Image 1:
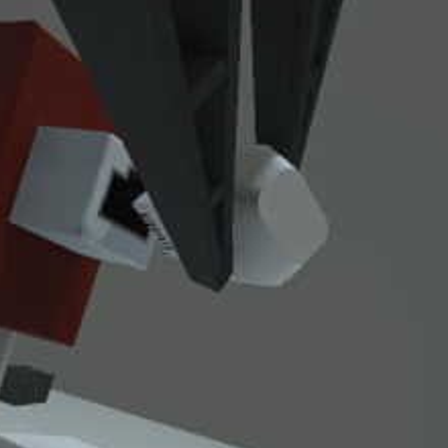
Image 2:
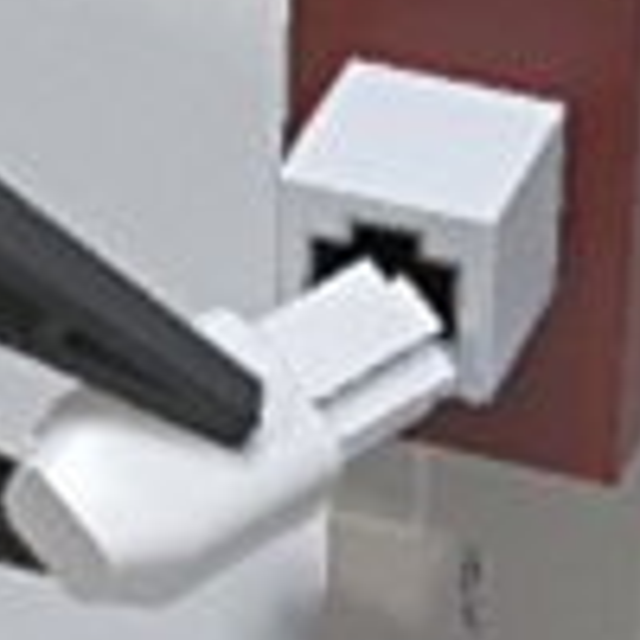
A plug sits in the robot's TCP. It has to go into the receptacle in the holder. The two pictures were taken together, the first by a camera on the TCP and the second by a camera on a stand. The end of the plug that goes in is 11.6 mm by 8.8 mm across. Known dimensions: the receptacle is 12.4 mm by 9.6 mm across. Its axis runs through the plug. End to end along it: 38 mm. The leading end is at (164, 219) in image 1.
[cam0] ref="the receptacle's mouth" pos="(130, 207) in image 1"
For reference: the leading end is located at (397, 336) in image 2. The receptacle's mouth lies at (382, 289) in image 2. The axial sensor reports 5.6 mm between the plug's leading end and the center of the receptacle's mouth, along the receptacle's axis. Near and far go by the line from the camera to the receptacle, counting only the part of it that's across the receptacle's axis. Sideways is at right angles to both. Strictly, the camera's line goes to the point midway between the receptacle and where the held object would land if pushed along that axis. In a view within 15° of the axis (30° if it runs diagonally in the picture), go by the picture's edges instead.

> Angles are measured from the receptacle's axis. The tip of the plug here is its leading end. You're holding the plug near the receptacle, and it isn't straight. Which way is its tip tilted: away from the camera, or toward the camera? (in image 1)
away
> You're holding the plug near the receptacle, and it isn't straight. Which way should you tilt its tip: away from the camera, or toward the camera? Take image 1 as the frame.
toward
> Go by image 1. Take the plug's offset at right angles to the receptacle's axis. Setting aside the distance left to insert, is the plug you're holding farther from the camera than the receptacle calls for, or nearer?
Farther
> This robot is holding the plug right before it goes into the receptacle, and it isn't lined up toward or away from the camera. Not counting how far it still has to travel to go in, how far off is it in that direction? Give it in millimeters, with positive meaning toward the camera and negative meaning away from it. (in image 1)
-3 mm
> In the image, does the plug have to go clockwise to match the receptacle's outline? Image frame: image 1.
No.
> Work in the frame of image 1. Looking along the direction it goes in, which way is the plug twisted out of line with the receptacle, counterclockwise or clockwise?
It's twisted 29° clockwise out of line.
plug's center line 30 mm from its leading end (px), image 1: (259, 218)
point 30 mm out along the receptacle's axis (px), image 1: (274, 233)
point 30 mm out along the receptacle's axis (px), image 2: (257, 489)
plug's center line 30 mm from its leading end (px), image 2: (130, 492)
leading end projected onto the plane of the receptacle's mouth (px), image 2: (419, 299)
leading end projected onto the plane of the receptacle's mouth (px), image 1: (141, 215)
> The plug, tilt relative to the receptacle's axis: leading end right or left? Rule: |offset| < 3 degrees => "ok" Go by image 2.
right
